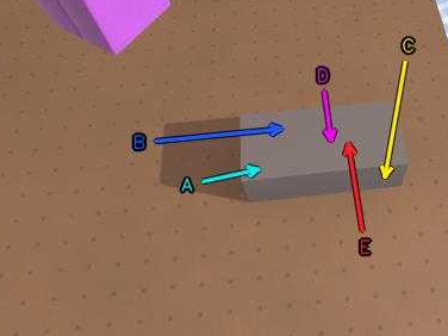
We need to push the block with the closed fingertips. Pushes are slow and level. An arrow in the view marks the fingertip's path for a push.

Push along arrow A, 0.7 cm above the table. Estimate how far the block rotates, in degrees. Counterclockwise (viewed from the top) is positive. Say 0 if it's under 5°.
0
